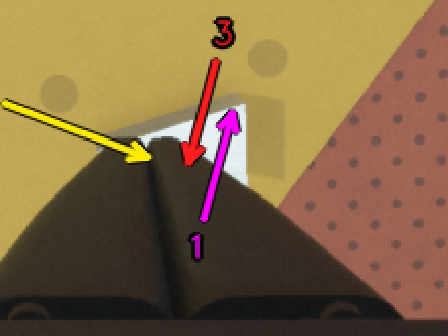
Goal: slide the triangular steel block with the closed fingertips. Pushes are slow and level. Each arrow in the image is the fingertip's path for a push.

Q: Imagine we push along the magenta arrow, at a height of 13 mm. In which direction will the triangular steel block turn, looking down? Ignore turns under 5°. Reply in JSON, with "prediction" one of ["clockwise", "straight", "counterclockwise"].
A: {"prediction": "counterclockwise"}

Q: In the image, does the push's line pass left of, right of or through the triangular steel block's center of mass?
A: Right of it

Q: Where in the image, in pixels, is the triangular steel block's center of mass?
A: (192, 140)

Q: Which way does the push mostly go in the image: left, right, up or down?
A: up

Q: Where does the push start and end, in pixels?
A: From (203, 218) to (232, 113)
